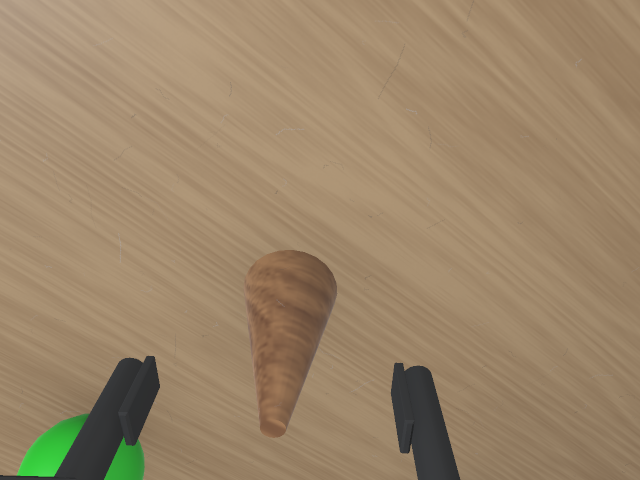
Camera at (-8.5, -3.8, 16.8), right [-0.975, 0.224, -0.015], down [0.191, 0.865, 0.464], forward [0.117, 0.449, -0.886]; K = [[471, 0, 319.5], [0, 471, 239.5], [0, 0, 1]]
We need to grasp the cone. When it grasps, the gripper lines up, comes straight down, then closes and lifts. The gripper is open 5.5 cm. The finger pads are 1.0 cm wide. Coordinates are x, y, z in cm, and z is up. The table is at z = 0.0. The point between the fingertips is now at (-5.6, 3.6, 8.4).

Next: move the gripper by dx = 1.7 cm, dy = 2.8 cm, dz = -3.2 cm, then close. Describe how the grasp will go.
It's held firmly, and lifts cleanly.

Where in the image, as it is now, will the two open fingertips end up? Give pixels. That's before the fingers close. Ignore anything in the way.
(171, 373) and (340, 377)

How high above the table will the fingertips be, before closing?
5.3 cm

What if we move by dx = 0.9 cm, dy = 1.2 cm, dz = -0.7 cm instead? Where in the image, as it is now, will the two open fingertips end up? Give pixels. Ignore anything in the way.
(152, 390) and (362, 396)

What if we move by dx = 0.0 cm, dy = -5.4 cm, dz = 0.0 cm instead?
(46, 150) and (346, 158)

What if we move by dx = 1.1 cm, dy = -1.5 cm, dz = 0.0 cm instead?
(87, 328) and (333, 335)

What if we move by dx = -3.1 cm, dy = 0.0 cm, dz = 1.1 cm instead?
(283, 385) and (550, 393)
